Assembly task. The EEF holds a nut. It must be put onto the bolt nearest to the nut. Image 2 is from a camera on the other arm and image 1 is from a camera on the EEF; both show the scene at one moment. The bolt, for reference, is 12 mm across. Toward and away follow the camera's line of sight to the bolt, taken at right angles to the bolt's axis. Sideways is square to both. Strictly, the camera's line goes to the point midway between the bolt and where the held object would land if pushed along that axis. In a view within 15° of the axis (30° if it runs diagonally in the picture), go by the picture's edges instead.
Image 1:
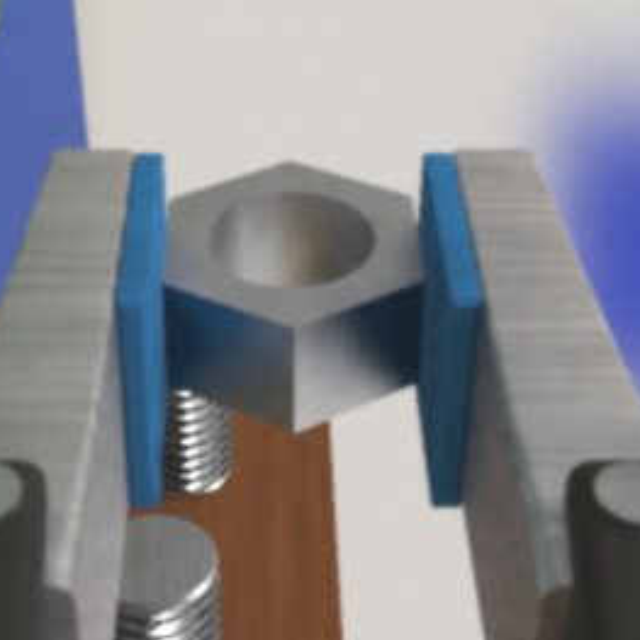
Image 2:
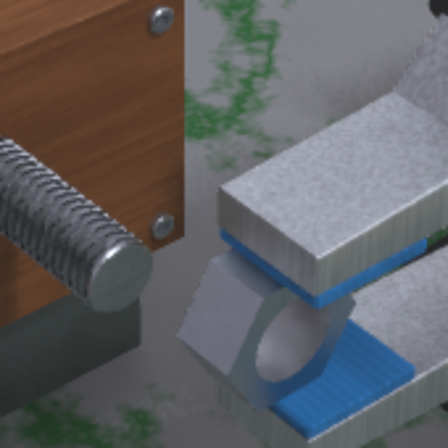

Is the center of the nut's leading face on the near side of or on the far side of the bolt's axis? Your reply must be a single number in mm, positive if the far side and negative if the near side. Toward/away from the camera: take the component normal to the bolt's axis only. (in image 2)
-9
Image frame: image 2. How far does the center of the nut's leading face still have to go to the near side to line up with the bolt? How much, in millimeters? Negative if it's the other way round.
-9
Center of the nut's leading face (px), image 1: (292, 341)
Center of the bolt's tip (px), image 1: (153, 558)
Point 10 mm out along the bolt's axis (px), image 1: (149, 475)
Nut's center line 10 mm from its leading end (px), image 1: (291, 239)
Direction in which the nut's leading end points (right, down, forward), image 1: [0.01, 0.82, 0.57]
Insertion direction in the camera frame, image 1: [0.00, 0.84, 0.55]
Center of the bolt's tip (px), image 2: (122, 278)
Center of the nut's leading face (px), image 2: (240, 298)
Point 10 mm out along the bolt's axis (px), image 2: (166, 314)
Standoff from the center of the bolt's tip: 25 mm
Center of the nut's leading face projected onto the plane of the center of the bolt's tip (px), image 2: (123, 209)
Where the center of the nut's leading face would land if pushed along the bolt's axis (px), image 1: (288, 561)
